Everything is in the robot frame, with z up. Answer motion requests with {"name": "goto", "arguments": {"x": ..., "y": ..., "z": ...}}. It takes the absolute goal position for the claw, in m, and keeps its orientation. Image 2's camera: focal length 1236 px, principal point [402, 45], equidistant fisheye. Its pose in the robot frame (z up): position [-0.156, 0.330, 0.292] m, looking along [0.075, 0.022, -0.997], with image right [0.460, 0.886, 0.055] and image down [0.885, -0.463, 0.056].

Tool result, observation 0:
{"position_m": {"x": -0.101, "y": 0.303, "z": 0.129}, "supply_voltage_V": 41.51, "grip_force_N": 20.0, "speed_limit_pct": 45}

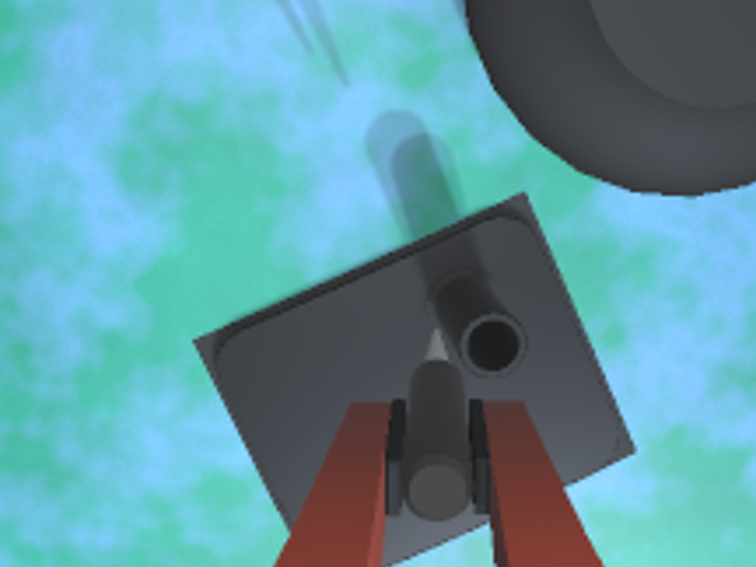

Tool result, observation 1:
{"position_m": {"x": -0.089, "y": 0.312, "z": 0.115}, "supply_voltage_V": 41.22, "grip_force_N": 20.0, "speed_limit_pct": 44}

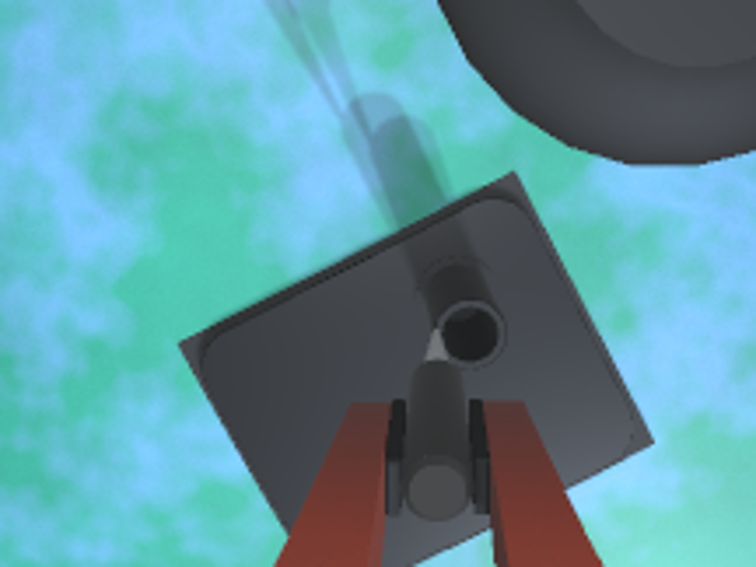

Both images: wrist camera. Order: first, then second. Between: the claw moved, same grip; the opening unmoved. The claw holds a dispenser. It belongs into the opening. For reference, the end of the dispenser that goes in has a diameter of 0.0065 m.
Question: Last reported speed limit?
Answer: 44%

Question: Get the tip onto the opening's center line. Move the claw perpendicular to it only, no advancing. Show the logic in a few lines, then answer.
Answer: Now at {"x": -0.089, "y": 0.312, "z": 0.115}
Move by {"x": 0.004, "y": 0.006, "z": 0.000}
x: -0.089 + 0.004 = -0.085
y: 0.312 + 0.006 = 0.318
z: 0.115 + 0.000 = 0.115
=> {"name": "goto", "arguments": {"x": -0.085, "y": 0.318, "z": 0.115}}

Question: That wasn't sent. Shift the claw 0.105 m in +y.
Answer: {"name": "goto", "arguments": {"x": -0.089, "y": 0.417, "z": 0.115}}
